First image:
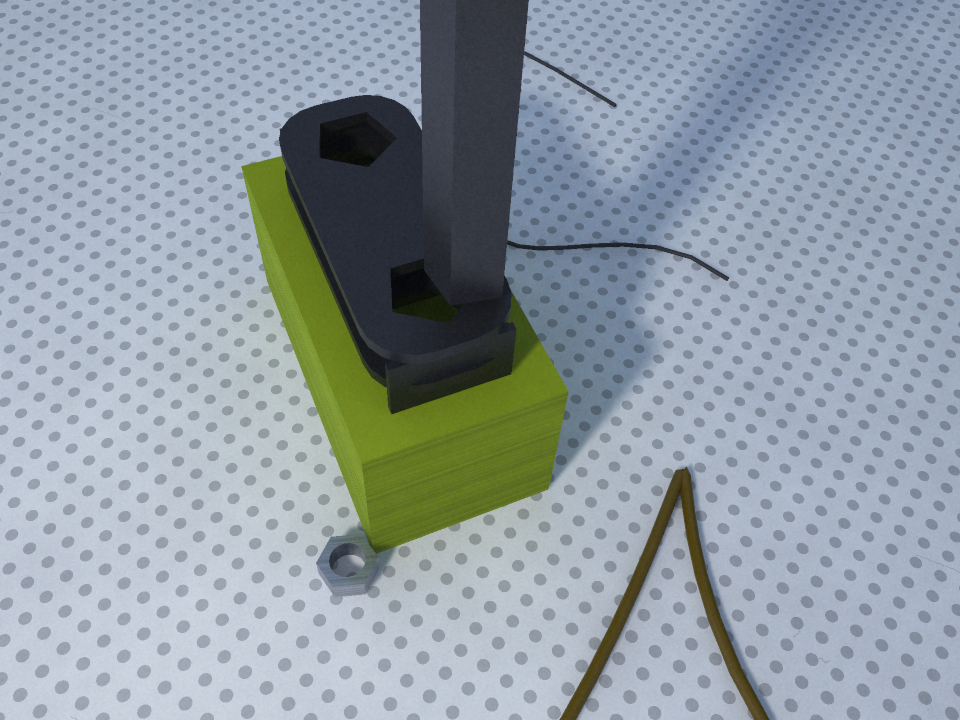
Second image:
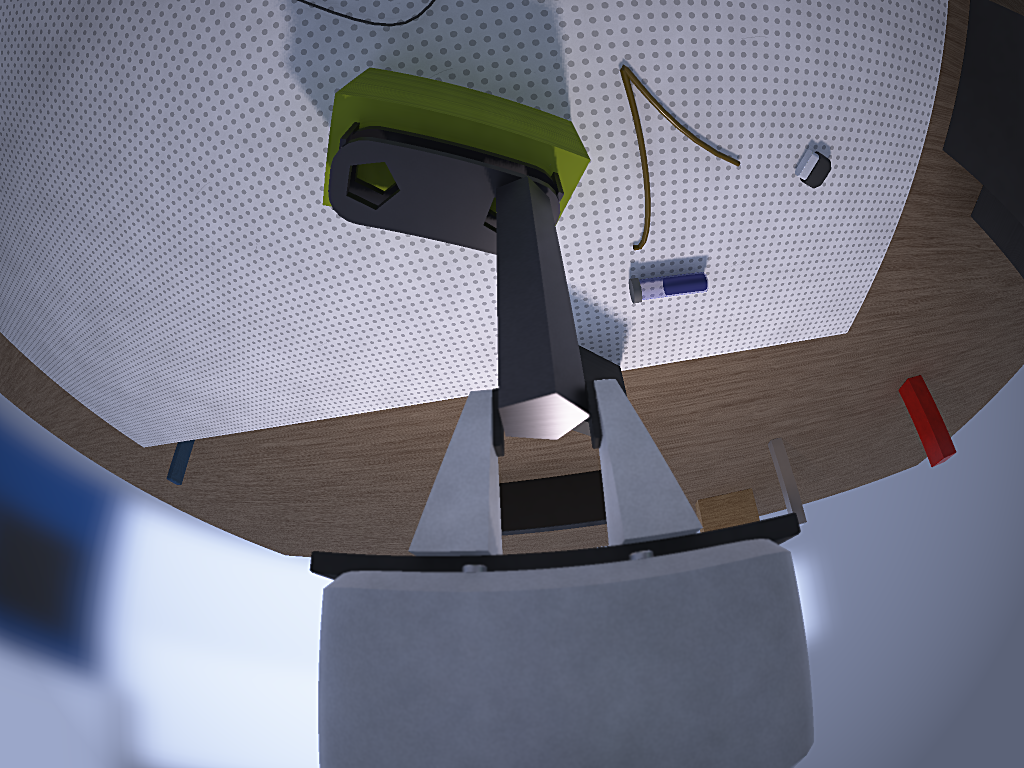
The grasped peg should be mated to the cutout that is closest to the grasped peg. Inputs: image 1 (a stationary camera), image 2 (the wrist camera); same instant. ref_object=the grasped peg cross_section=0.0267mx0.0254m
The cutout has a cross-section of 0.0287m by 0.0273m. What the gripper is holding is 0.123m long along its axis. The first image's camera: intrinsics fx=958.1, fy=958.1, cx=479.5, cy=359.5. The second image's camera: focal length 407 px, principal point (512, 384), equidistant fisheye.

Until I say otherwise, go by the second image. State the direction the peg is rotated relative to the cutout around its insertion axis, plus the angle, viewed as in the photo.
counterclockwise, 26°
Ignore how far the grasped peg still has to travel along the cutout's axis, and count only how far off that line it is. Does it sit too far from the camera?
No.
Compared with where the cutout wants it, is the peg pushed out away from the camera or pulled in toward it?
Pulled in
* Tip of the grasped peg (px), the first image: (468, 274)
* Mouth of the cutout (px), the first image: (430, 288)
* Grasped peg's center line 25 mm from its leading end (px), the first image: (470, 218)
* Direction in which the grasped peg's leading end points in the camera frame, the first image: [-0.04, 0.58, 0.82]
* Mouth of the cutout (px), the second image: (511, 217)
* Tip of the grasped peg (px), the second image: (521, 200)
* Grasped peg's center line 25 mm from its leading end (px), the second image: (523, 226)
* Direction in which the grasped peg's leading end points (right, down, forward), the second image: [-0.03, -0.82, 0.57]
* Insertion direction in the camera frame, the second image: [-0.03, -0.82, 0.57]
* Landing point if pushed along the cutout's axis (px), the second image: (520, 198)
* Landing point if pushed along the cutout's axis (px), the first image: (468, 278)
